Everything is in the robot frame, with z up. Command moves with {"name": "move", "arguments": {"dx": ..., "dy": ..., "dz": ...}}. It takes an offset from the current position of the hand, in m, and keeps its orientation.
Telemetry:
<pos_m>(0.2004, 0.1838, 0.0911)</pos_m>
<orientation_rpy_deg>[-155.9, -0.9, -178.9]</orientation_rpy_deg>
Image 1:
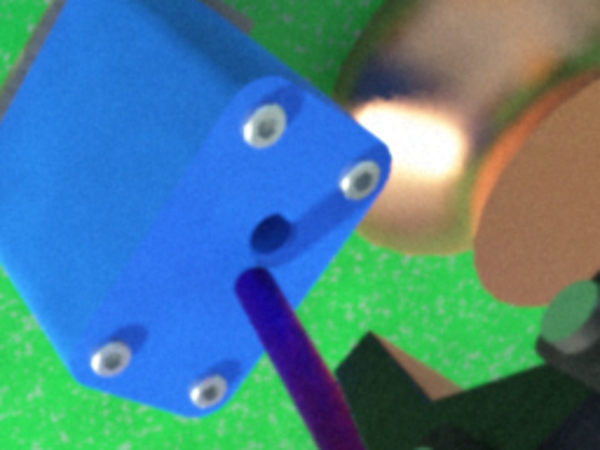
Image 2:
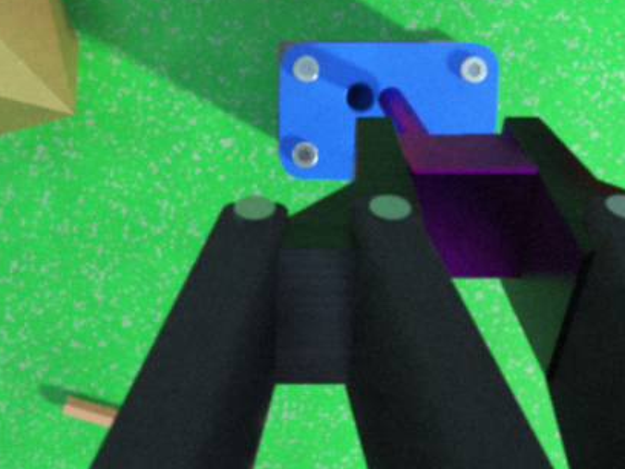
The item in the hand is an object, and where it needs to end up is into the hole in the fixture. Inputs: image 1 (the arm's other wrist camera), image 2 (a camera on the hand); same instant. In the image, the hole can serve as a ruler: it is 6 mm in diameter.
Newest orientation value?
[-155.9, -0.9, -178.9]
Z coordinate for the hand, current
0.0911 m
